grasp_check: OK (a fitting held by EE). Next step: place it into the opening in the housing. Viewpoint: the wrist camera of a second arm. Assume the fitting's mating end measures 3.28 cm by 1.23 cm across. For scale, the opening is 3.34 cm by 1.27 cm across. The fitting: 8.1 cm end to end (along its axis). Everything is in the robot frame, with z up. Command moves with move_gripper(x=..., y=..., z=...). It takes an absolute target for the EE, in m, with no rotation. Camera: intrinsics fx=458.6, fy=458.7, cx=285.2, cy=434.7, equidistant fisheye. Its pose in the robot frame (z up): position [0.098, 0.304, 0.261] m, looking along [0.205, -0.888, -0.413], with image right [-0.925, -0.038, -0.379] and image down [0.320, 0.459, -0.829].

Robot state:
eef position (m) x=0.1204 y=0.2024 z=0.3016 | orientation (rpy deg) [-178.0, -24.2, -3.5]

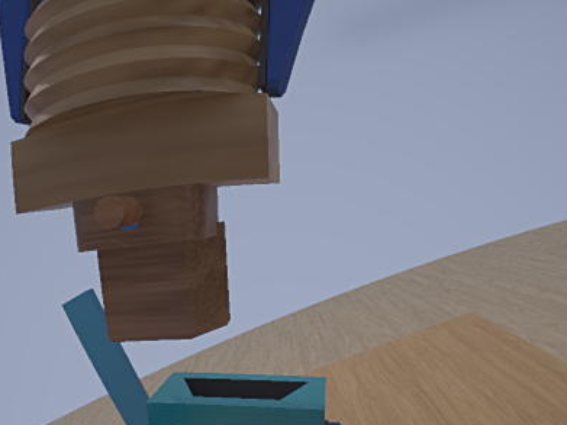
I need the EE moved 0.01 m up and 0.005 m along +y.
move_gripper(x=0.1204, y=0.2074, z=0.3116)

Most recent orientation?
[-178.0, -24.2, -3.5]

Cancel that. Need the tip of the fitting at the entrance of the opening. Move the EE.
move_gripper(x=0.1085, y=0.2003, z=0.2807)
